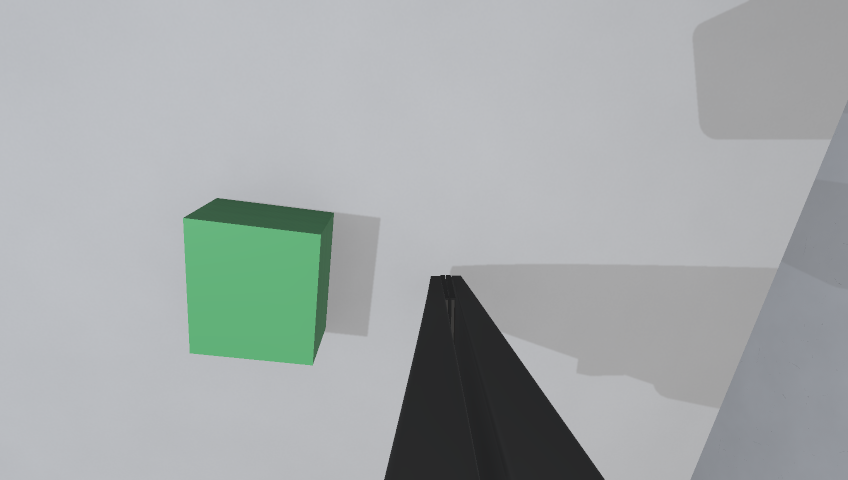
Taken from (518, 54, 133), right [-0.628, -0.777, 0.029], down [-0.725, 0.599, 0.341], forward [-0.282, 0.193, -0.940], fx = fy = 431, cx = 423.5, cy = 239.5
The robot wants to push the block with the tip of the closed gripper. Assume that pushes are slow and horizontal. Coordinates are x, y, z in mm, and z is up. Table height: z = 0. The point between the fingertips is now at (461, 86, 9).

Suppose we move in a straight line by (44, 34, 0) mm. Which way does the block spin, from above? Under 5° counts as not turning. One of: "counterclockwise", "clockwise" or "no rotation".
counterclockwise
